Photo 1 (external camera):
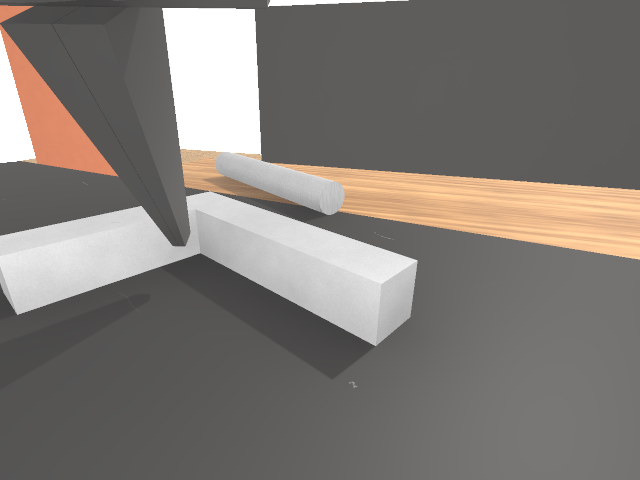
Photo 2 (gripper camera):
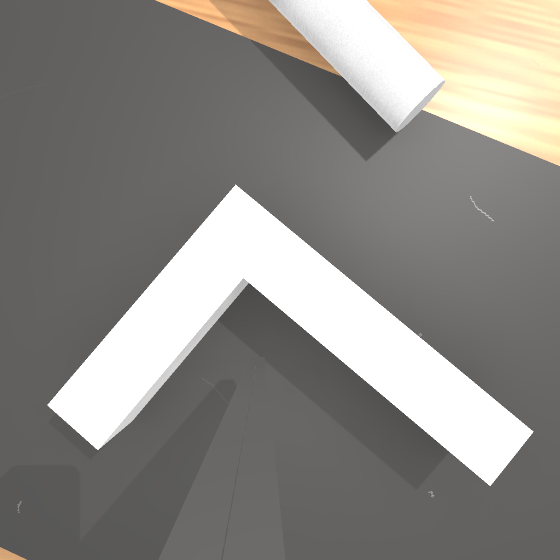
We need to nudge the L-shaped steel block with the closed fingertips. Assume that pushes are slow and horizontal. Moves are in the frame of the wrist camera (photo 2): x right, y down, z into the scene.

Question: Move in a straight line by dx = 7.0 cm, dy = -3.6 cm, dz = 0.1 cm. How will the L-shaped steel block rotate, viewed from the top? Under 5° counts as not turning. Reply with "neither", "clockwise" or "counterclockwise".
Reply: counterclockwise

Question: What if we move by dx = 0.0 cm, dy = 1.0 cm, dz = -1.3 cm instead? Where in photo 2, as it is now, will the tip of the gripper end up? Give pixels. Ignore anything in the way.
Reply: (255, 402)
